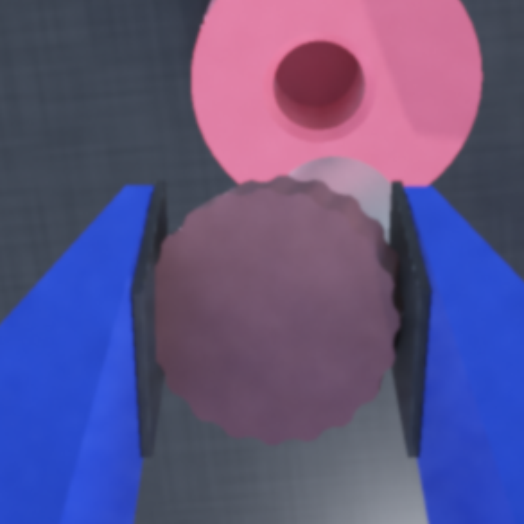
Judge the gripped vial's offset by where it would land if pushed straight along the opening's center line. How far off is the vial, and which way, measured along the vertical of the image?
1 mm toward the top

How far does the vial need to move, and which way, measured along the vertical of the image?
1 mm toward the bottom

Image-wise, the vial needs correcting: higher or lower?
Lower

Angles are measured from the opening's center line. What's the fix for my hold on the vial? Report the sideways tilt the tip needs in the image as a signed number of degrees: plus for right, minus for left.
-11°

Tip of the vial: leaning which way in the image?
Right

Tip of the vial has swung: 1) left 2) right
2

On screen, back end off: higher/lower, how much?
Higher, 12°

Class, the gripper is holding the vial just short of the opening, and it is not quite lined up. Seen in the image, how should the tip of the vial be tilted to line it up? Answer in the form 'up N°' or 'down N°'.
up 12°

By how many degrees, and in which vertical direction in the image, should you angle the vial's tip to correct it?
12° up

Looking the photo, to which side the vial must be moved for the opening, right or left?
Right

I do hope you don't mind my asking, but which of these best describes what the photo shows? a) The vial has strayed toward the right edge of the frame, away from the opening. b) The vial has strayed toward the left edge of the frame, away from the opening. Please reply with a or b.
b

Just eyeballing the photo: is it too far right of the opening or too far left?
It's too far left.
